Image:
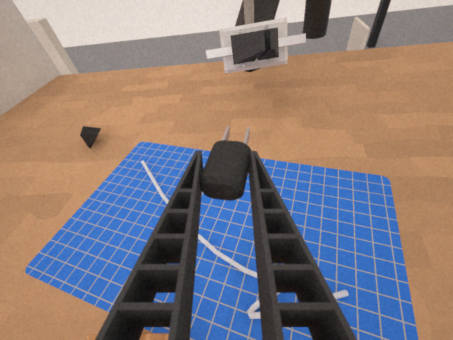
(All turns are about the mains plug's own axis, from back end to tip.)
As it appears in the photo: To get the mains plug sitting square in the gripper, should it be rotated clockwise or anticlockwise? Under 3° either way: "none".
clockwise

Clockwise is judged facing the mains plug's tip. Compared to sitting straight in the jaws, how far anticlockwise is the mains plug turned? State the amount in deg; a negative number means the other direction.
-6

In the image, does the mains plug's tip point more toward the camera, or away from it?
away

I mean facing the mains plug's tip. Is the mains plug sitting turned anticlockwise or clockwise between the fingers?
clockwise

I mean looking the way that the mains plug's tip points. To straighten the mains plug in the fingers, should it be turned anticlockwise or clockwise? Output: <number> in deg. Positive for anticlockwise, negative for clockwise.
-6
